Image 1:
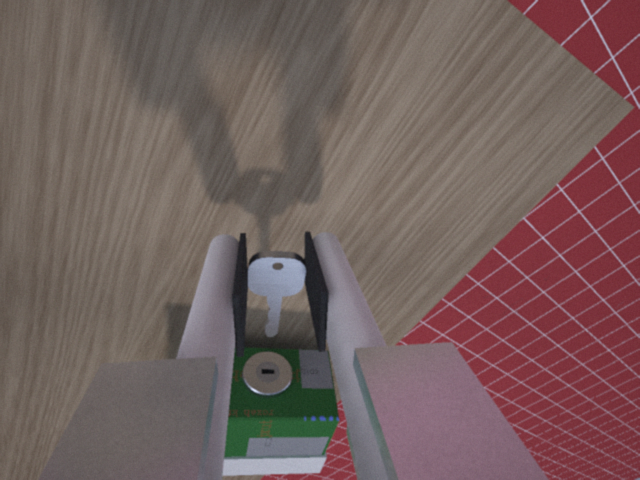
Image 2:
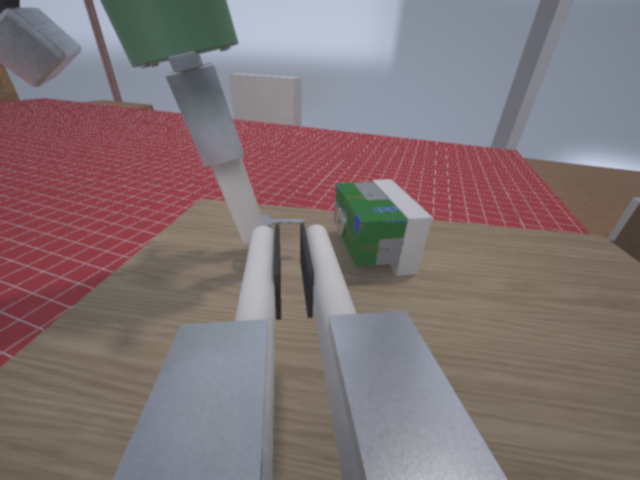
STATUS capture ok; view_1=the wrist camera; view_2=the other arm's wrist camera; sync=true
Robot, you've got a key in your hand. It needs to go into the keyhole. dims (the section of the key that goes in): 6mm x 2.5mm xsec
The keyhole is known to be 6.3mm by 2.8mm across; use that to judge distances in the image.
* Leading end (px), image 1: [270, 334]
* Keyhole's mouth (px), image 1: [268, 371]
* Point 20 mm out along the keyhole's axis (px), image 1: [272, 346]
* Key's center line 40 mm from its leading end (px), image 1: [276, 272]
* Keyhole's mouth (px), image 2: [339, 221]
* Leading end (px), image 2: [304, 222]
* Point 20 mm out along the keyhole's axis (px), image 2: [317, 222]
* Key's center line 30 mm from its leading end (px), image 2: [269, 222]
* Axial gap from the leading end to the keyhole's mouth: 31.8 mm
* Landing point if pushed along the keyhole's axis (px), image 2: [340, 220]
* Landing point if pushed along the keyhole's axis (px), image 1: [262, 376]
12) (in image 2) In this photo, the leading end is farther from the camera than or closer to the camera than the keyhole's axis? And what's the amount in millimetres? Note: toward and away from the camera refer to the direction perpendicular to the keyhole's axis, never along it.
Closer, 3.9 mm
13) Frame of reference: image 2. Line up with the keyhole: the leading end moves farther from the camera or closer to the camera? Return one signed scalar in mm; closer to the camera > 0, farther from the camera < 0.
-3.9
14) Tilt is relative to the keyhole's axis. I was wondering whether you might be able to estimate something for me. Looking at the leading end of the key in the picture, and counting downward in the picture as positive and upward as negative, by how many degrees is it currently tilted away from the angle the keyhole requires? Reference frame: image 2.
+3.1°
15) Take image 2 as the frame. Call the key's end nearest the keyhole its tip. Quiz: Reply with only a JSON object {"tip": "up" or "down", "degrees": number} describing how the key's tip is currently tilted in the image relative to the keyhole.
{"tip": "down", "degrees": 3.1}
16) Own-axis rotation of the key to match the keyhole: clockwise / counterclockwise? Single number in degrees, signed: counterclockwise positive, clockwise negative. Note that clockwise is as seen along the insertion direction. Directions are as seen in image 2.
0.0
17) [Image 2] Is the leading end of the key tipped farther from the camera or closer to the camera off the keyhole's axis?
Farther
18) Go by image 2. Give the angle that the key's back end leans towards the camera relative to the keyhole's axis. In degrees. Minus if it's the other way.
5.4
